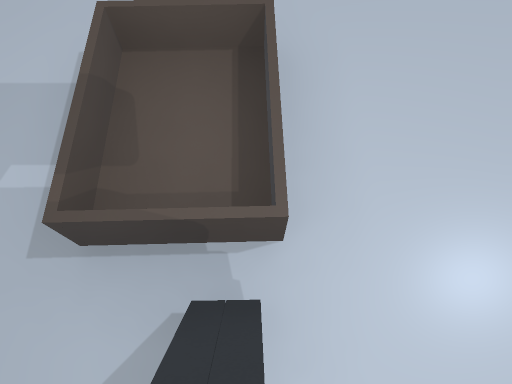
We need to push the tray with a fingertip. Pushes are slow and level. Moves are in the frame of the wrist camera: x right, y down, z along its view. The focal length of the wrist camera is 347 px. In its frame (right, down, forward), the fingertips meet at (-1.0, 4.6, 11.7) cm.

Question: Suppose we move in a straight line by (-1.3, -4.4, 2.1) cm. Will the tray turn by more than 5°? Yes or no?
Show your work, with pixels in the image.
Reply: The push goes from (226, 326) to (199, 194).
In the image, it goes mostly up.
The center of mass is at (185, 118).
The push's line passes through the center of mass.
Pushing up, through the center of mass, slides it with almost no turn.
Answer: No
